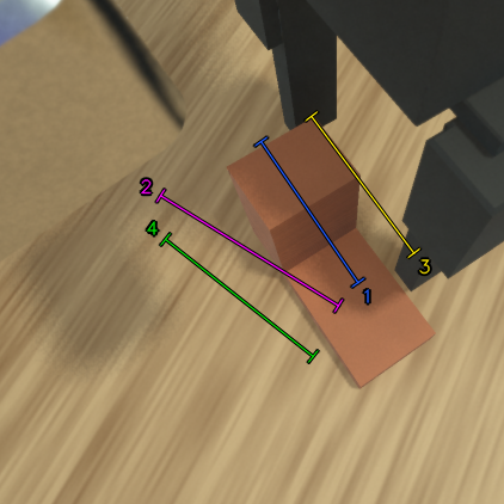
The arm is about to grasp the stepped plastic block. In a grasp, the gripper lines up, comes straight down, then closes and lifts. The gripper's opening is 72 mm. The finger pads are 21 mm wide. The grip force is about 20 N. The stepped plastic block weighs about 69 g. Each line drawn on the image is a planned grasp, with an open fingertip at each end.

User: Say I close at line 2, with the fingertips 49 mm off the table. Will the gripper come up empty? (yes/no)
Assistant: yes
